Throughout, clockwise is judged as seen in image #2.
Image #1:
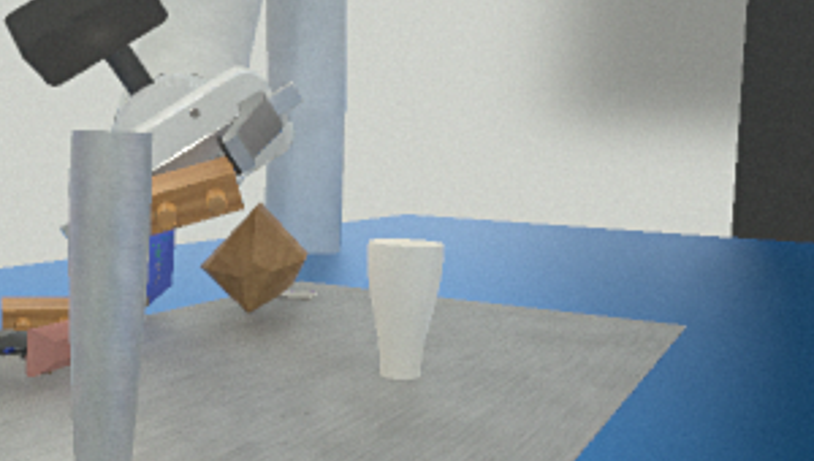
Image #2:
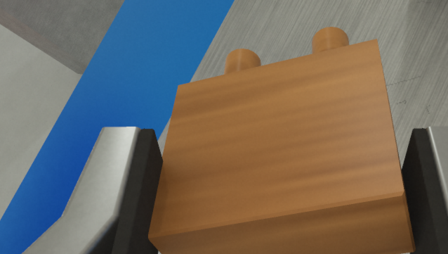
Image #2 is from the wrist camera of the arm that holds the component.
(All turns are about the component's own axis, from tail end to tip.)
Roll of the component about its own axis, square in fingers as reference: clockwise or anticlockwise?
anticlockwise
